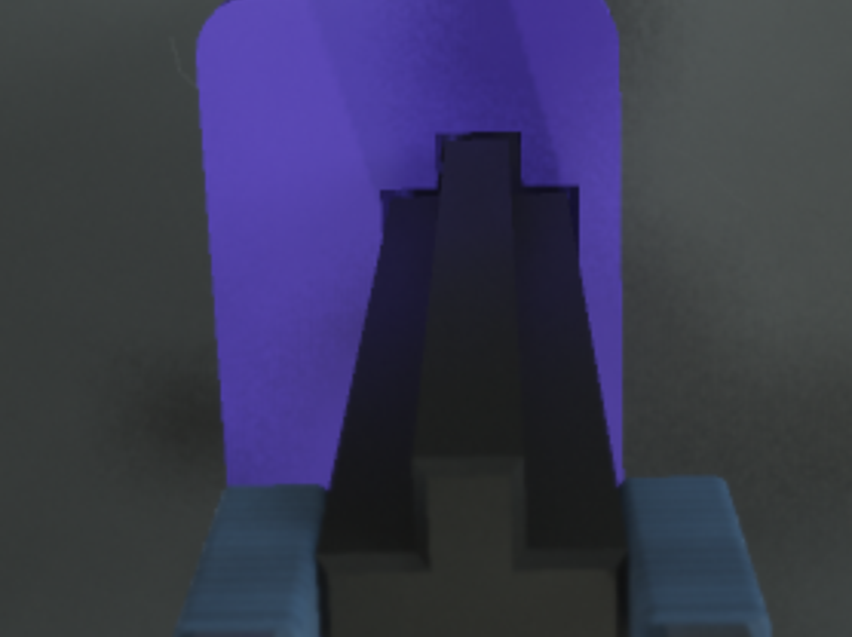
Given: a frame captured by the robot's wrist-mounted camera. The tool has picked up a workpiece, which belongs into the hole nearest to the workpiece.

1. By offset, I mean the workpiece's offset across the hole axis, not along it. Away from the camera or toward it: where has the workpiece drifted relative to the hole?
Toward it

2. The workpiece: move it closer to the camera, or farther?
Farther
